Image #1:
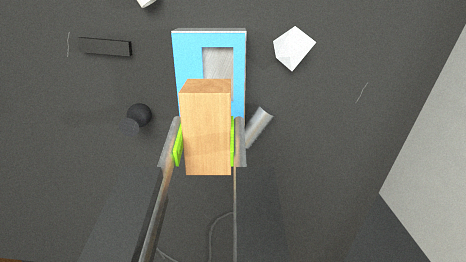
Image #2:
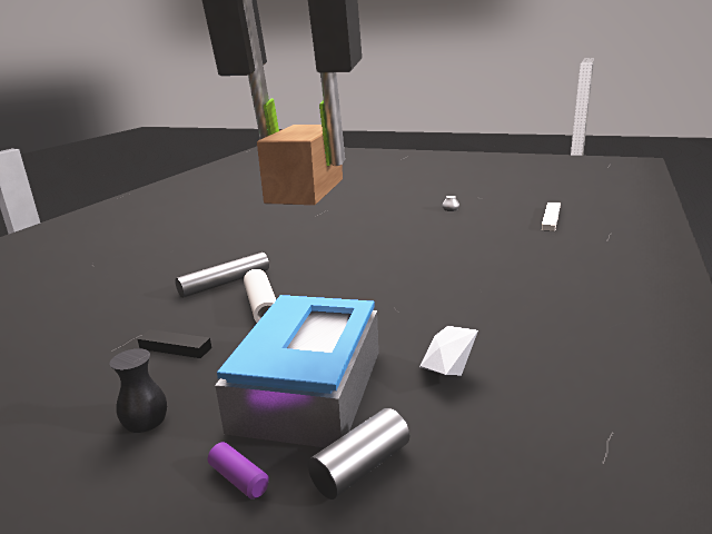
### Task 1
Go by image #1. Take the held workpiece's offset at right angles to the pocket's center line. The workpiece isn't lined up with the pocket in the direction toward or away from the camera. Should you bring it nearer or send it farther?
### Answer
Nearer
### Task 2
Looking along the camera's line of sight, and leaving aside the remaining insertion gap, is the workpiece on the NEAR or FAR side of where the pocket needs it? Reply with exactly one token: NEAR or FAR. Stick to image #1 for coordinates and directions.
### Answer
FAR
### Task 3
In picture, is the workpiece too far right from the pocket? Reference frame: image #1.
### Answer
Yes
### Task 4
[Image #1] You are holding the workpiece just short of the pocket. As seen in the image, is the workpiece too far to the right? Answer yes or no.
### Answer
Yes
